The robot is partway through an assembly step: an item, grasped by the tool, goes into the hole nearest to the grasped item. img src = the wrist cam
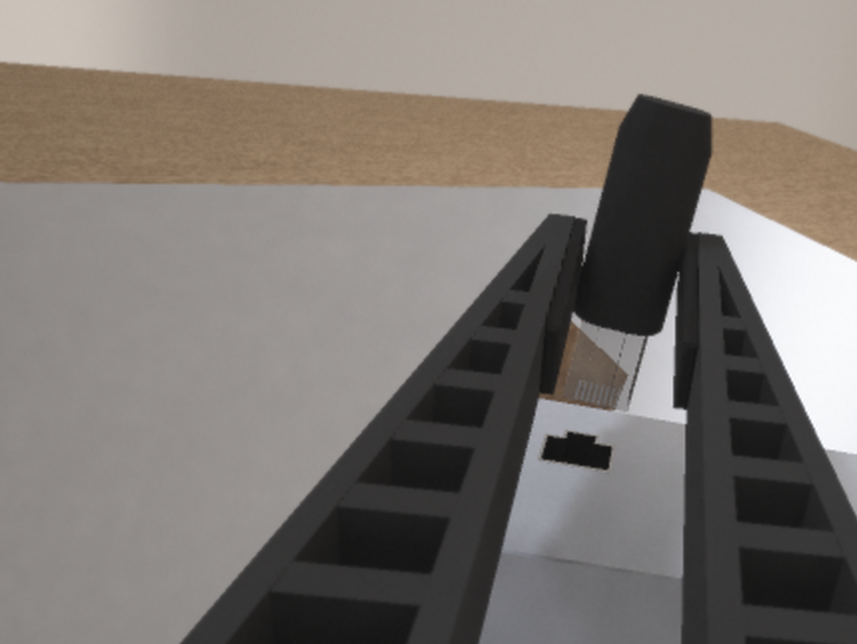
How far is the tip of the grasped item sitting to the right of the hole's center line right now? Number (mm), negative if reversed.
+1
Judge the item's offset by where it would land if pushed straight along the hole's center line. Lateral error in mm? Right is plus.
1 mm
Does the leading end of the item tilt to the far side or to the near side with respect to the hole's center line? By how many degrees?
Near side, 8°
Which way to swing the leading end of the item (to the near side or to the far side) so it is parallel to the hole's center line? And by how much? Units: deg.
Far side, 8°
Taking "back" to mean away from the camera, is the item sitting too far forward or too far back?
too far back
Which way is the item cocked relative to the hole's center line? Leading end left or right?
Left
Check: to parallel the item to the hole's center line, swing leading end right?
Yes
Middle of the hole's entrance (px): x=577, y=452
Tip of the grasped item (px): x=595, y=397
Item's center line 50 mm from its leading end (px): x=669, y=125
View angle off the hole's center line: 53°
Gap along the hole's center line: 11 mm
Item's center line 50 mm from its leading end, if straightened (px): x=644, y=128
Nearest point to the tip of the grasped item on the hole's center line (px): x=586, y=401
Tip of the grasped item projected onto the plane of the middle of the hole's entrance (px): x=586, y=448
